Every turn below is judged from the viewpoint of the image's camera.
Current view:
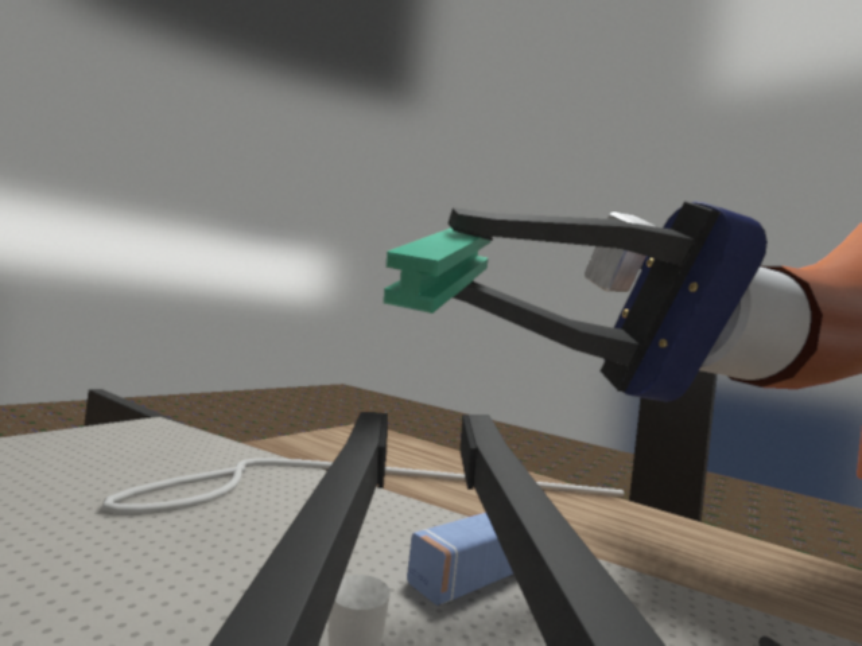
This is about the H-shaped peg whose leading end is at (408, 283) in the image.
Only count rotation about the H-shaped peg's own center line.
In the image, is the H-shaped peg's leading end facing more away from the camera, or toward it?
toward

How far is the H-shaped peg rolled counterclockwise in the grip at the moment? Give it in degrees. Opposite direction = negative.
11
